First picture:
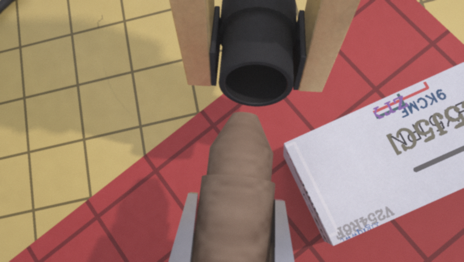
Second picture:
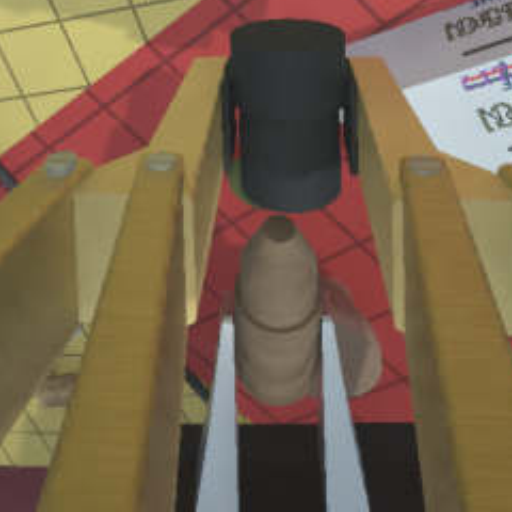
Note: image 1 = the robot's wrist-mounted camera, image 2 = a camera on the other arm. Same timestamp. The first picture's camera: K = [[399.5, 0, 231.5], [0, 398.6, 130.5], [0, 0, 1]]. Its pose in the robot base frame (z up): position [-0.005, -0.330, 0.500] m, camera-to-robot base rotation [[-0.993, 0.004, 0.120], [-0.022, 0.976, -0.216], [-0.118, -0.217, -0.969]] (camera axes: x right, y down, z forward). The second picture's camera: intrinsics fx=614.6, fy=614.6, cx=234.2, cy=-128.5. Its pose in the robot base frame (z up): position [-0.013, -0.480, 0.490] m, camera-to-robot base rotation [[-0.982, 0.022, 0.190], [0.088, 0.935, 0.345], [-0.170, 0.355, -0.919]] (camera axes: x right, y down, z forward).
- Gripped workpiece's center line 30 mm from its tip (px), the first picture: (234,224)
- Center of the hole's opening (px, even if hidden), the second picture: (290,185)
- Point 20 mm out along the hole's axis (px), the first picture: (253,145)
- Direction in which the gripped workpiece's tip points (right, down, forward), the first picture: [0.10, -0.96, 0.24]
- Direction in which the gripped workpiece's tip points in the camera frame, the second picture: [0.00, -0.95, -0.32]
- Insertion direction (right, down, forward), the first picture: [0.06, -0.85, 0.52]
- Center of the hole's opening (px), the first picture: (255,85)
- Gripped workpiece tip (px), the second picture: (279,228)
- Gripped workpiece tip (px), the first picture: (244,115)
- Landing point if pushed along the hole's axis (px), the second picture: (278,182)
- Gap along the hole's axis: 1.01 cm

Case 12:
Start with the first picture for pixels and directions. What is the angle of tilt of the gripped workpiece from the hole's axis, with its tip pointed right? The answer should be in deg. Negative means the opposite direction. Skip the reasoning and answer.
3

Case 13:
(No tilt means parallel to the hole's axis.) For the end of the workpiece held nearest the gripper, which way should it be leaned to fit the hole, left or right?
right

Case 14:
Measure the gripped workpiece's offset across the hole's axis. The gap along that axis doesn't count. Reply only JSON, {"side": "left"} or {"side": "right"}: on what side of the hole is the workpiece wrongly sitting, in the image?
{"side": "left"}

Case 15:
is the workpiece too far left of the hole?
yes
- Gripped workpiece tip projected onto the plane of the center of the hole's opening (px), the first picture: (246,87)
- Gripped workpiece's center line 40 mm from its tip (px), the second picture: (276,353)

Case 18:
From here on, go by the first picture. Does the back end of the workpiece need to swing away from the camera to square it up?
No

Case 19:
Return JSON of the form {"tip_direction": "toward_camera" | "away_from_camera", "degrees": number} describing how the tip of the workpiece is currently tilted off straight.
{"tip_direction": "toward_camera", "degrees": 18}

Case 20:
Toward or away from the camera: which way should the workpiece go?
Toward the camera
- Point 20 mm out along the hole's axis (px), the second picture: (293,276)

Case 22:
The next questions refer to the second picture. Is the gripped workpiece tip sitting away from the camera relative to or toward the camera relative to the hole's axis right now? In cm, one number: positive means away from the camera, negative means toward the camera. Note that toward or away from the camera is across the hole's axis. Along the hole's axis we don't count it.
0.11
